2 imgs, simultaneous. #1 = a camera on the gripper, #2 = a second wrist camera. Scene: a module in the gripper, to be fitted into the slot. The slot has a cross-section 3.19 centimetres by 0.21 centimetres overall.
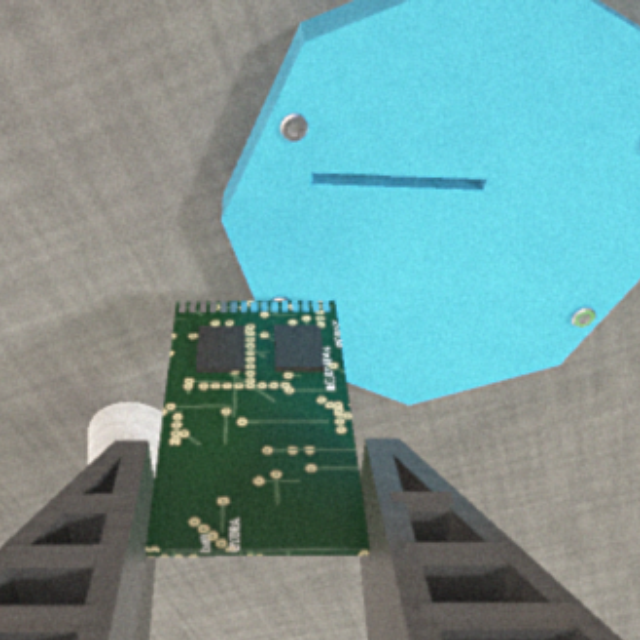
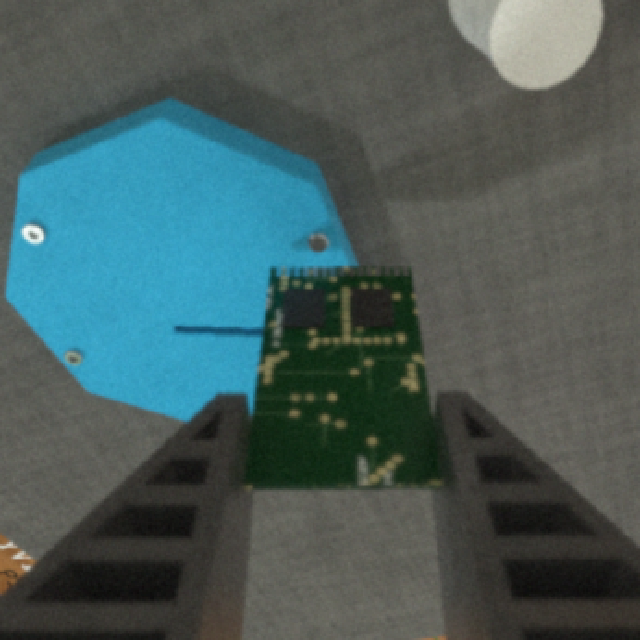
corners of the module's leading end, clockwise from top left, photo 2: [270, 266], [411, 265], [410, 271], [271, 273]
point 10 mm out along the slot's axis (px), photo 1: [407, 209]
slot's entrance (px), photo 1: [399, 183]

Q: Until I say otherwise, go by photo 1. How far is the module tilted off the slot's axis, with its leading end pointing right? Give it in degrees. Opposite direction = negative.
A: 0

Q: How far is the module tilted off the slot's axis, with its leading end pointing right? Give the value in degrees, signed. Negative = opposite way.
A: 0

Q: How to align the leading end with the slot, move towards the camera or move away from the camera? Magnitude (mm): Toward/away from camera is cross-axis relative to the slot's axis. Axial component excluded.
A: towards, 17 mm

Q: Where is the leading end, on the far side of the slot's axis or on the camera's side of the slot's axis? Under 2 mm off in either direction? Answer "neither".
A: far side
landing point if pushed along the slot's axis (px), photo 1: [255, 288]
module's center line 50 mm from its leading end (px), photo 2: [342, 430]
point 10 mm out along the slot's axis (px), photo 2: [233, 357]
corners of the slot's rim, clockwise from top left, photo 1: [312, 174], [487, 180], [484, 191], [311, 185]
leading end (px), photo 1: [255, 303]
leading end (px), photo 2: [340, 269]
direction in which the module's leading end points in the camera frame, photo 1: [0.00, -0.71, 0.70]
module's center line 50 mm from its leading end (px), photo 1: [257, 488]
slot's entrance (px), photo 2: [237, 332]

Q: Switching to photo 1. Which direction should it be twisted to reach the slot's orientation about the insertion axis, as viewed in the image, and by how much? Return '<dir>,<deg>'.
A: clockwise,3

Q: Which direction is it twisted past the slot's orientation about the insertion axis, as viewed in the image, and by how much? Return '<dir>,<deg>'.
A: counterclockwise,3
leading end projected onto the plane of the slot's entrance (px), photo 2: [340, 256]
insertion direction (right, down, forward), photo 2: [0.00, -0.71, 0.70]
